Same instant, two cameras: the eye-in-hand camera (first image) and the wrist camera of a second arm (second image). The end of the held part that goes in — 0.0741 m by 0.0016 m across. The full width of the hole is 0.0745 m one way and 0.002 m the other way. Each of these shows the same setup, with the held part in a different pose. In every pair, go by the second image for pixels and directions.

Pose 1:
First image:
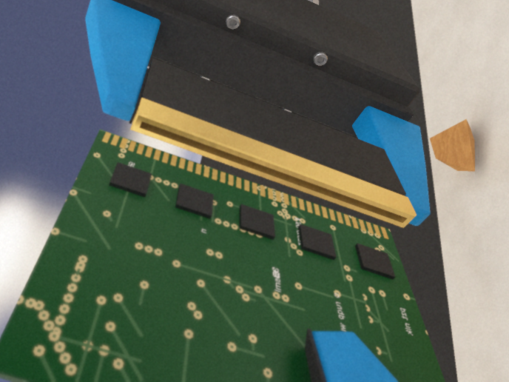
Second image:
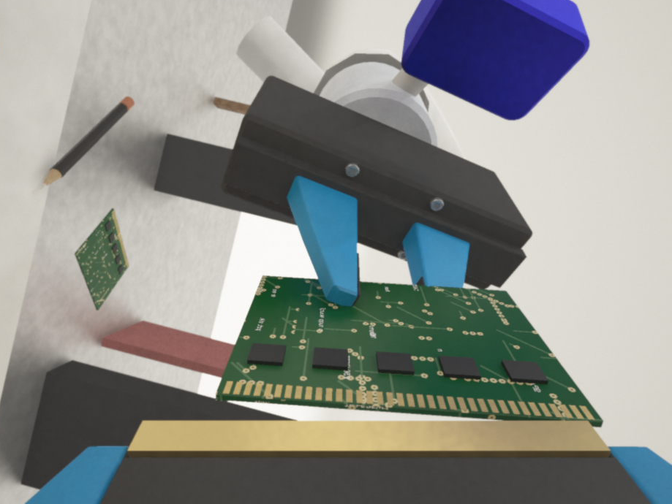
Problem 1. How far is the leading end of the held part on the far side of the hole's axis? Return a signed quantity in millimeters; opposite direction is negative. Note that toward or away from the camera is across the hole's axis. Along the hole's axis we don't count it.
2.6

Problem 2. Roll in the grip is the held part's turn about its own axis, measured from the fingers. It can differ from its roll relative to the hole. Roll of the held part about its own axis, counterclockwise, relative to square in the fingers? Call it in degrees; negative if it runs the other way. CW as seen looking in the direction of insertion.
-19.9

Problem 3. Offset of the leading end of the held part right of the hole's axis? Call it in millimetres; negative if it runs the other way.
8.4
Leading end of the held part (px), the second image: [406, 411]
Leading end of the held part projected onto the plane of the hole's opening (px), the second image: [412, 435]

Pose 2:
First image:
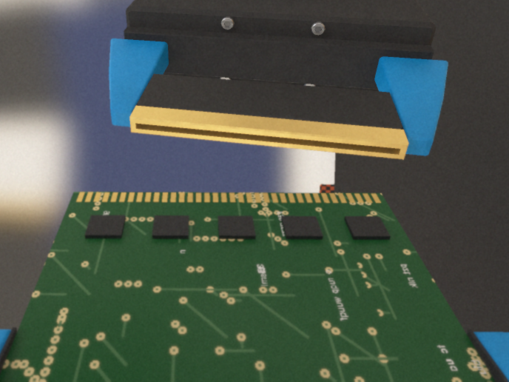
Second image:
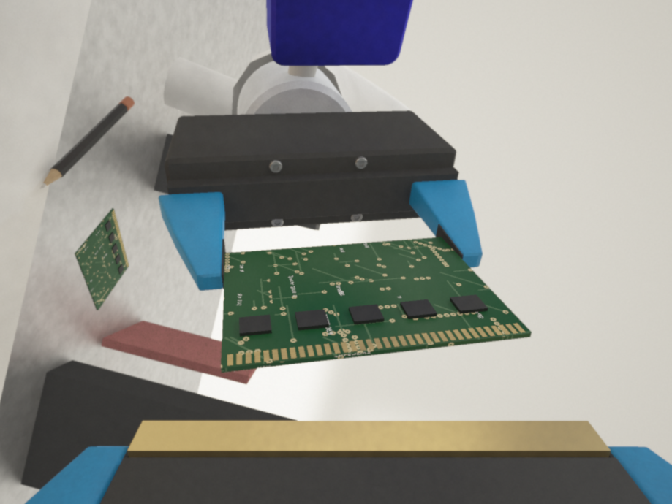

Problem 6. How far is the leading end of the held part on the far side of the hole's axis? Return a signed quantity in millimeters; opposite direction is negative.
1.7

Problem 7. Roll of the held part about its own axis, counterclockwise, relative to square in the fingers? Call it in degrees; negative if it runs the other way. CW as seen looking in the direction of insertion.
0.0

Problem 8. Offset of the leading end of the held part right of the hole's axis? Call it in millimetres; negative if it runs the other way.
6.8
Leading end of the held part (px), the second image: [385, 351]
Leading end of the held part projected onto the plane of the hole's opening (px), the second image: [403, 432]

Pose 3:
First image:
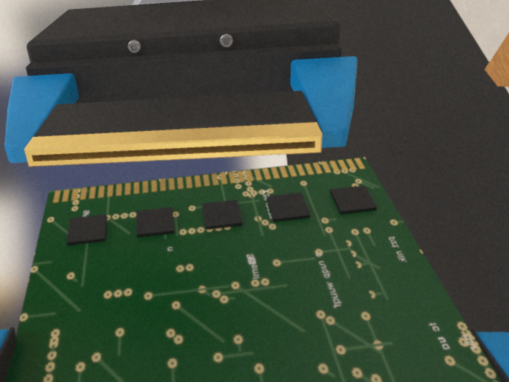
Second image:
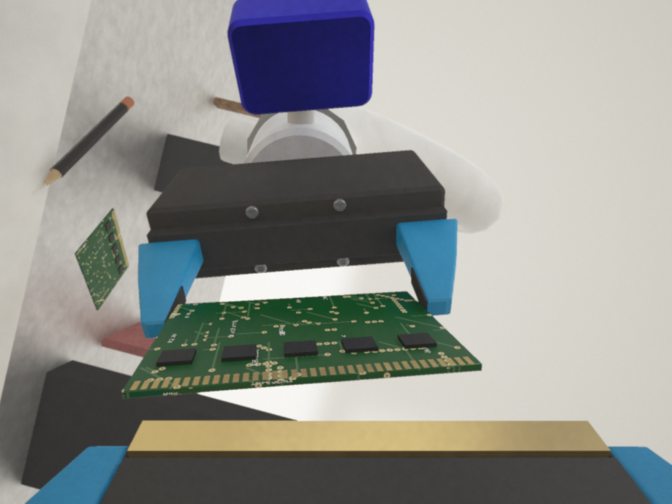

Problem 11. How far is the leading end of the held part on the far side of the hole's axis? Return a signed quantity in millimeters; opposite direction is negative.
-1.1

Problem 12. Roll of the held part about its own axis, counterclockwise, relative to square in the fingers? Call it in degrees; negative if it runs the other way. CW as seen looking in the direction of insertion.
3.2

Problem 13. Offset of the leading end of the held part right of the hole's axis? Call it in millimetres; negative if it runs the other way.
-10.0
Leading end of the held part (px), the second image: [309, 381]
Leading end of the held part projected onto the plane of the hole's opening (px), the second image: [308, 428]

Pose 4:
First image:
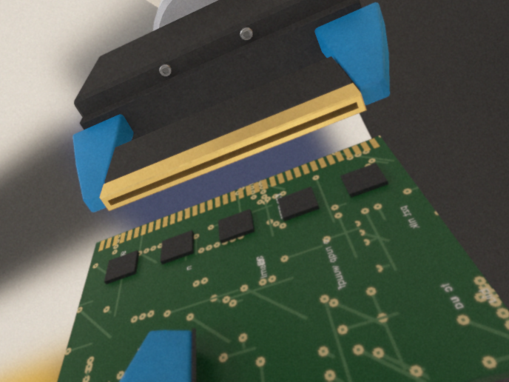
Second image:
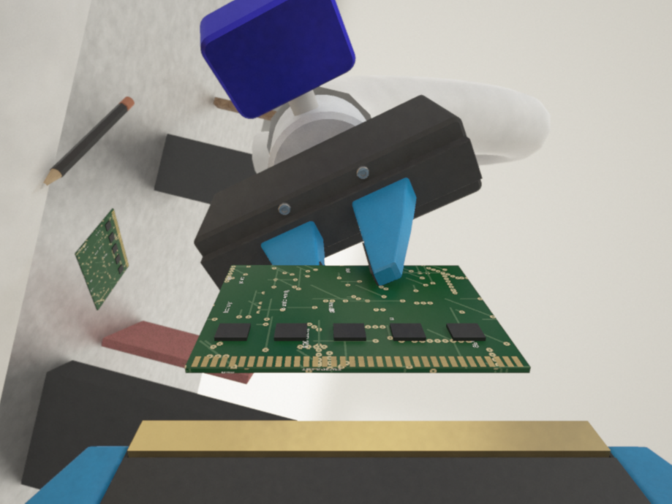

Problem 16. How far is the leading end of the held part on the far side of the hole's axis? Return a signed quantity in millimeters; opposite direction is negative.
0.0

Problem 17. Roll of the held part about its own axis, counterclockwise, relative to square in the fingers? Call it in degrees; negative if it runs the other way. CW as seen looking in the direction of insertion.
25.6

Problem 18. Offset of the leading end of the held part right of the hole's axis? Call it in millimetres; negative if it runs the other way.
0.1
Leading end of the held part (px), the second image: [357, 370]
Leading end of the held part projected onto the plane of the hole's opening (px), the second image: [365, 430]

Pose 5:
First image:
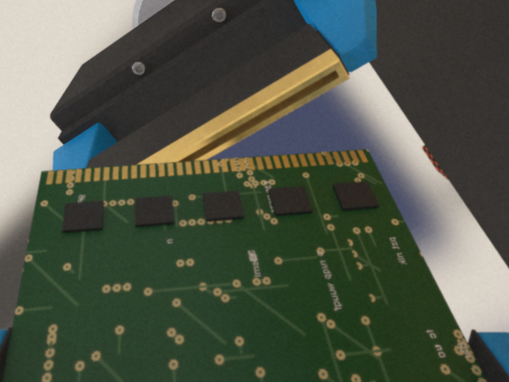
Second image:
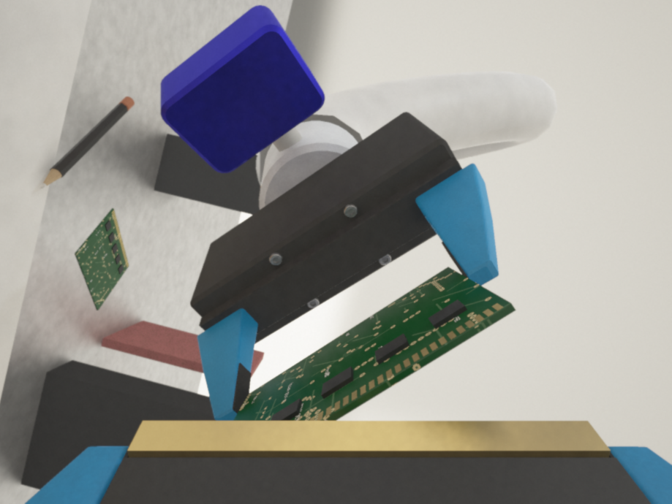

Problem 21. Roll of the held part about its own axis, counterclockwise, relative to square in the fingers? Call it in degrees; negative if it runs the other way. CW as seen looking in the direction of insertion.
-0.9

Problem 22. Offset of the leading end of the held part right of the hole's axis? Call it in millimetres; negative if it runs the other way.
-3.4
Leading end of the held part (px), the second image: [343, 411]
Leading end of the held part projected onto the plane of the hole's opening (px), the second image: [345, 432]
